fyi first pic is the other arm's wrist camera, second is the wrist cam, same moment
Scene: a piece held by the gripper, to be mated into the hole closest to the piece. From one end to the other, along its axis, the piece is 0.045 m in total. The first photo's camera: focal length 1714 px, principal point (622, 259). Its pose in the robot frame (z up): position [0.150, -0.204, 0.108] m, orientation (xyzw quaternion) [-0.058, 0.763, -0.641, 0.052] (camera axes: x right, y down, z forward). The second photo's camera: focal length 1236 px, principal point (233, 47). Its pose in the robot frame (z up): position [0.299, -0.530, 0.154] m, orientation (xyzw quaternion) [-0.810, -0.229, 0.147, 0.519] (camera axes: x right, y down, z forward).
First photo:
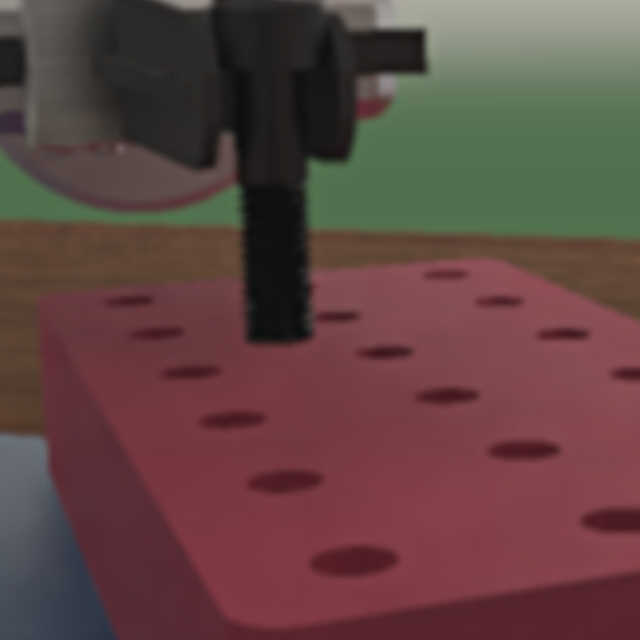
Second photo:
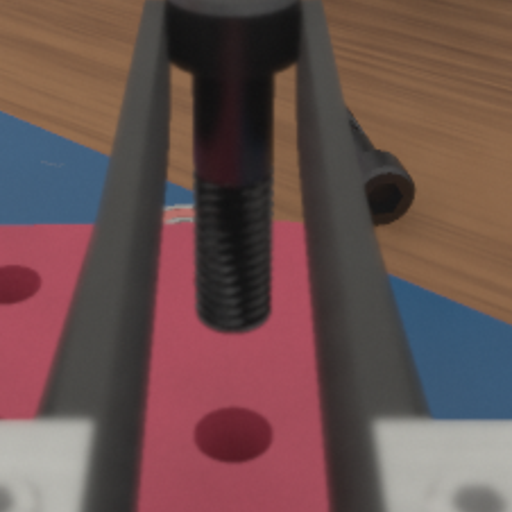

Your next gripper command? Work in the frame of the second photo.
It's lined up and straight, so slide it straight in.
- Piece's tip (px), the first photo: (279, 339)
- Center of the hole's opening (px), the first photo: (285, 481)
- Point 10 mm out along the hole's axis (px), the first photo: (282, 410)
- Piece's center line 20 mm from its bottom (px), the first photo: (273, 192)
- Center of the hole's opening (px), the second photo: (233, 434)
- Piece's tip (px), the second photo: (233, 312)
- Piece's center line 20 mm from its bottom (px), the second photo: (233, 176)
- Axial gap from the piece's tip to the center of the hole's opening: 20.0 mm
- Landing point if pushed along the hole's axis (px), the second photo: (233, 434)
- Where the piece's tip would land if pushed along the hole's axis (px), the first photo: (285, 481)

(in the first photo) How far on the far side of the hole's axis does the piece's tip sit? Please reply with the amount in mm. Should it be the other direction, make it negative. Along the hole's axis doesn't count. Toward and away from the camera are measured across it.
0.0

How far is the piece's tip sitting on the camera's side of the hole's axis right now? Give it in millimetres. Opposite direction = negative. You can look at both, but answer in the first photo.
0.0
